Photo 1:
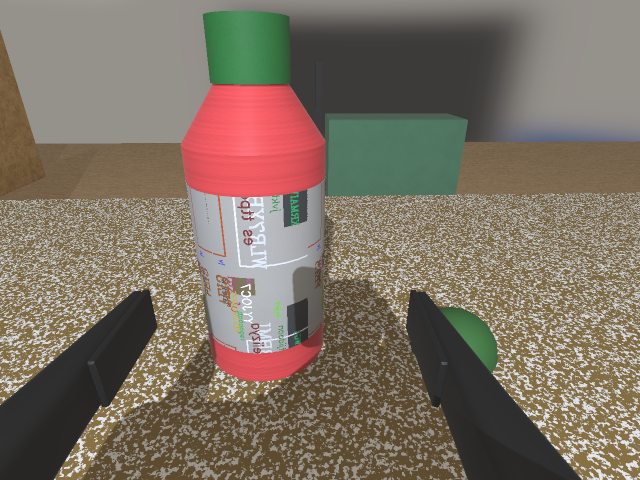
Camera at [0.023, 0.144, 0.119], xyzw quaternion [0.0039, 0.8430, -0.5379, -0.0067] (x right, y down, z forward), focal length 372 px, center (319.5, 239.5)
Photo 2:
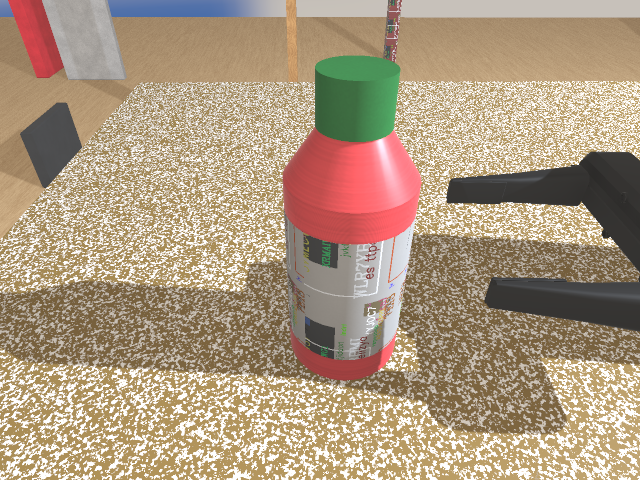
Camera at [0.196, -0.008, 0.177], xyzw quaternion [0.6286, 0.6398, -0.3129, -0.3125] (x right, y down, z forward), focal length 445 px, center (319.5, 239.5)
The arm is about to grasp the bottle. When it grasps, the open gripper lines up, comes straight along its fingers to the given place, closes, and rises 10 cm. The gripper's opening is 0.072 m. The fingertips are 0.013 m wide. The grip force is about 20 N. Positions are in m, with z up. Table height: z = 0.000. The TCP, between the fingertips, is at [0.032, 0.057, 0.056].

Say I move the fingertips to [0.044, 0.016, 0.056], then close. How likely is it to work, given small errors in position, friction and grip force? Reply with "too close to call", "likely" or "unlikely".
too close to call
